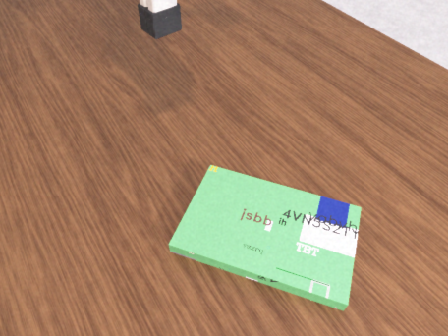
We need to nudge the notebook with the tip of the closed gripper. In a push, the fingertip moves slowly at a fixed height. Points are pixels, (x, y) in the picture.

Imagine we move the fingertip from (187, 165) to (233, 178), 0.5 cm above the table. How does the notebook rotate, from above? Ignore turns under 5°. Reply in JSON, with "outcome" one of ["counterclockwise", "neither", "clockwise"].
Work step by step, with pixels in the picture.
In the picture, it goes mostly right.
The center of mass is at (268, 228).
The push's line passes above the center of mass.
Pushing right, above the center of mass, turns it clockwise.
Answer: {"outcome": "clockwise"}
